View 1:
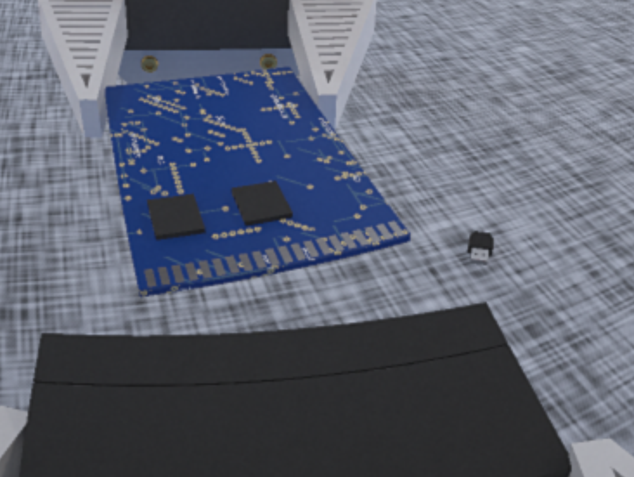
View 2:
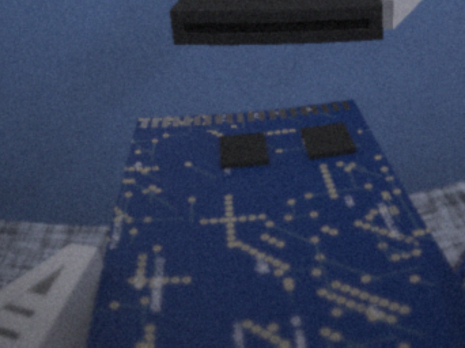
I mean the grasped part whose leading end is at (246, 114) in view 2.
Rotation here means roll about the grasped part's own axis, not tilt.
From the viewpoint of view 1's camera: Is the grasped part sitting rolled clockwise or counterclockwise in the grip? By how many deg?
0°
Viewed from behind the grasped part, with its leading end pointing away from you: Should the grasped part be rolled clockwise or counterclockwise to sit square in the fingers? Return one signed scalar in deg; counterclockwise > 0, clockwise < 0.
0
